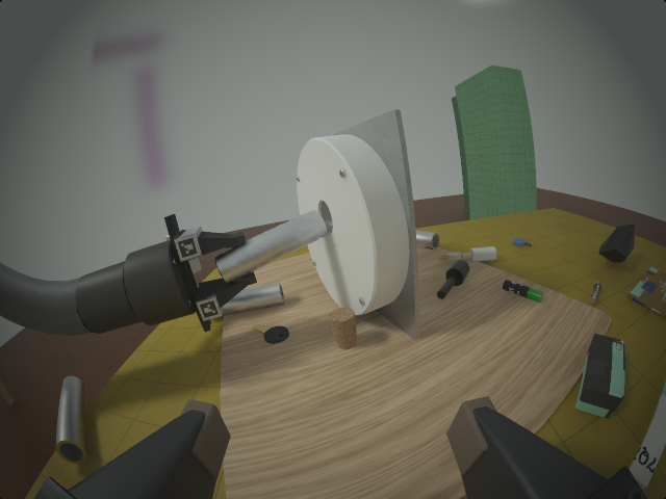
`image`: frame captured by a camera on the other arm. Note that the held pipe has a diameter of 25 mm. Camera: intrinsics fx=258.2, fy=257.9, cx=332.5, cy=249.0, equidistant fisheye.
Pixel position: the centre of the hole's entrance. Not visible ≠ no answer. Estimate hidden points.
(325, 217)

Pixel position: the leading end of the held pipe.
(319, 222)

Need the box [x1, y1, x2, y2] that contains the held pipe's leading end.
[312, 209, 327, 236]

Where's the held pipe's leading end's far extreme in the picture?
(315, 223)

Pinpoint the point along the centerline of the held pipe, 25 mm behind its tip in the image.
(293, 234)

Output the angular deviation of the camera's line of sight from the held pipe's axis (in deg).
72

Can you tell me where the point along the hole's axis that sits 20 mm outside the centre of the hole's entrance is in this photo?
(302, 223)

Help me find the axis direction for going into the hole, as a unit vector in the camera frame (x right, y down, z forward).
[0.90, -0.27, 0.33]

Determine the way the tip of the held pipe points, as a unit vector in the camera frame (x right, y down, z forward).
[0.85, -0.43, 0.30]

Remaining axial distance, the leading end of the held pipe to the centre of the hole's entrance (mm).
4.0 mm

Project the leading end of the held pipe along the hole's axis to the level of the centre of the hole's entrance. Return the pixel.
(323, 221)

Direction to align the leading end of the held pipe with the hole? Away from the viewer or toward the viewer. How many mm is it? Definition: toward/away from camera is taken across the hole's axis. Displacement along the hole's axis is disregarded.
Can't tell exactly from this view: probably between 12.0 mm toward and 1.0 mm toward. A closer look or another angle would help.

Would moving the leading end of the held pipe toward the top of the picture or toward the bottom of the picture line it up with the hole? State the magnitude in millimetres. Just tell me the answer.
3.2 mm up

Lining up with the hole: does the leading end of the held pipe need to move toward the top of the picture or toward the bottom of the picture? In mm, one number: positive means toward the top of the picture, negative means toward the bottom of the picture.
3.2

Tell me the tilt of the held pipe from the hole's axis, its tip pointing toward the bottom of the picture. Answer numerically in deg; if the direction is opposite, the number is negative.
-10
